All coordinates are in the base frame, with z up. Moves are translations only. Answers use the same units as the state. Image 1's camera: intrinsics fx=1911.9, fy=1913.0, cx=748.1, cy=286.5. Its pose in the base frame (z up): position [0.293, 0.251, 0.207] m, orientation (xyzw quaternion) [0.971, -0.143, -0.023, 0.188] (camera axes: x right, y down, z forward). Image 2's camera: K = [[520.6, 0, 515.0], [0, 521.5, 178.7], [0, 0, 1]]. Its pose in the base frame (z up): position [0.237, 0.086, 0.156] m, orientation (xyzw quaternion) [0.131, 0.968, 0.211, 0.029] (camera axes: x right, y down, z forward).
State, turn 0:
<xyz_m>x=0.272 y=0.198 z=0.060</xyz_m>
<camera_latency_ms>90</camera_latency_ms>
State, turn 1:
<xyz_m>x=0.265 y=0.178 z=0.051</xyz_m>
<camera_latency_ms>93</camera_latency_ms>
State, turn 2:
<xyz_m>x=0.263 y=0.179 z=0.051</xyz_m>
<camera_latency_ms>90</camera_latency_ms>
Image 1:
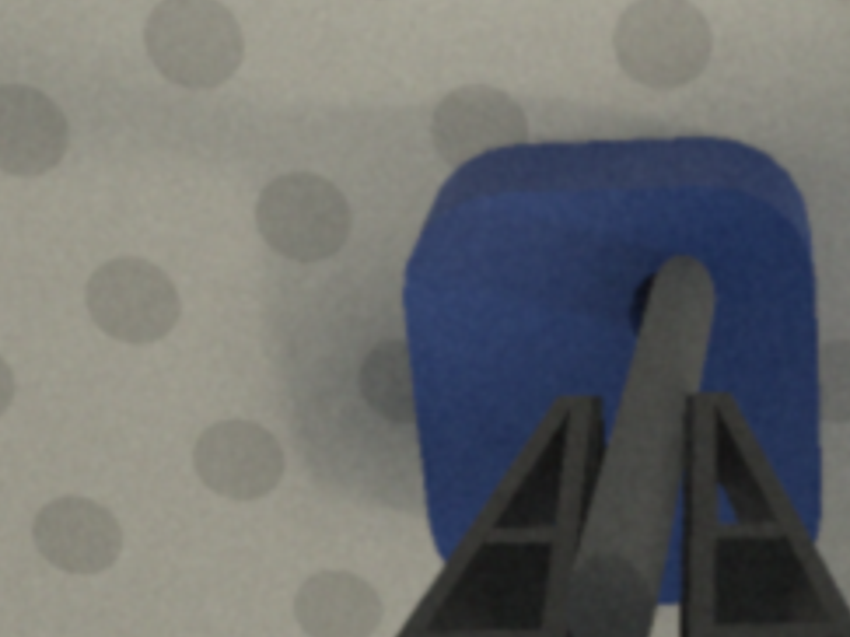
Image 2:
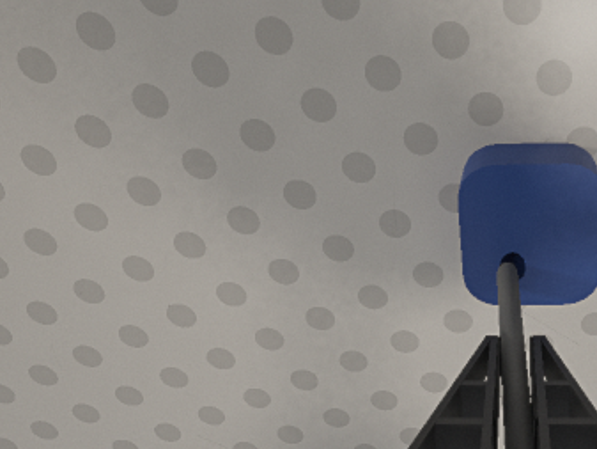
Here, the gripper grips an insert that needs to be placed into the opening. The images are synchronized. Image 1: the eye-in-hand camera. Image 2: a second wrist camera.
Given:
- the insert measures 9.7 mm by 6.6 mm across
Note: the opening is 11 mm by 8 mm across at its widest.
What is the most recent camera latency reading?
90 ms
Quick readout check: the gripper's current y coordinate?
0.179
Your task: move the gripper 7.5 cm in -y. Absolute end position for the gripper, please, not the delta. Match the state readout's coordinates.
x=0.263 y=0.104 z=0.051
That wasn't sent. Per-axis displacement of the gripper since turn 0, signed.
x=-0.009 y=-0.019 z=-0.009
